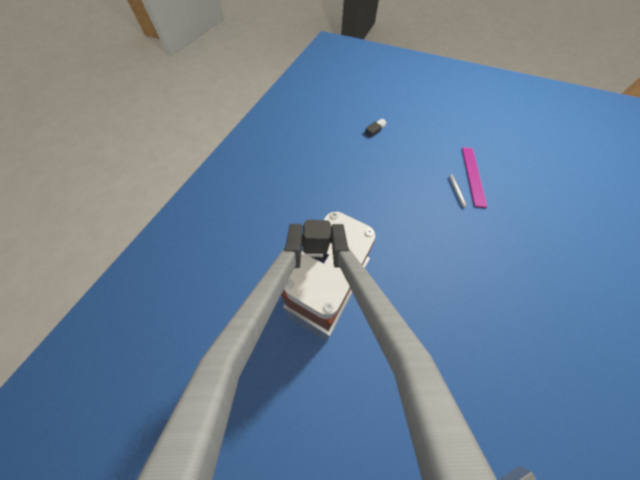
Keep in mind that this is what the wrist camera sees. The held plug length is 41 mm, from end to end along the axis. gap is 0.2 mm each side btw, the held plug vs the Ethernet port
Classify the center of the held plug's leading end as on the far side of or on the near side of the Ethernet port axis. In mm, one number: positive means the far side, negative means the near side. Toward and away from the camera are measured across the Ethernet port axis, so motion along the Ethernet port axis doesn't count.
0.6
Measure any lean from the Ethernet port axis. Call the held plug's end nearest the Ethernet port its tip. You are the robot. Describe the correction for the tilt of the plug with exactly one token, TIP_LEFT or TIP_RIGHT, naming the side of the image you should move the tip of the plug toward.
TIP_RIGHT
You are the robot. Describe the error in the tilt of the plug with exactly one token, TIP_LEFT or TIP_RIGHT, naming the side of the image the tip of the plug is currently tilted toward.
TIP_LEFT
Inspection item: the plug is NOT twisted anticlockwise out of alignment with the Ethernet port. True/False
False
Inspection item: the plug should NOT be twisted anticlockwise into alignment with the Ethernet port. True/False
True
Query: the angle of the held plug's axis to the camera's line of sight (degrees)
19°
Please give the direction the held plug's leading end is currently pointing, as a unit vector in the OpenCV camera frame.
[-0.08, 0.41, 0.91]
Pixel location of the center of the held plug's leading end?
x=314, y=252
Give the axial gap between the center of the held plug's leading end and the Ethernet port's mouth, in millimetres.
3.3 mm
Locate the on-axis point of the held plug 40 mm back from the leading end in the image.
x=317, y=229
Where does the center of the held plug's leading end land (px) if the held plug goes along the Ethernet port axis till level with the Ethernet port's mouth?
x=314, y=254
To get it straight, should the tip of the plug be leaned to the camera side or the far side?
Lean it 5° to the camera side.
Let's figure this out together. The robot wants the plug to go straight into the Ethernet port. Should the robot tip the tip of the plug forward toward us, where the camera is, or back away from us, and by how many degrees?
Forward toward us, 5 degrees.
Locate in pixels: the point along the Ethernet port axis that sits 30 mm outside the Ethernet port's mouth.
x=319, y=235
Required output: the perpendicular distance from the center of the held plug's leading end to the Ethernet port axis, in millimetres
3.4 mm
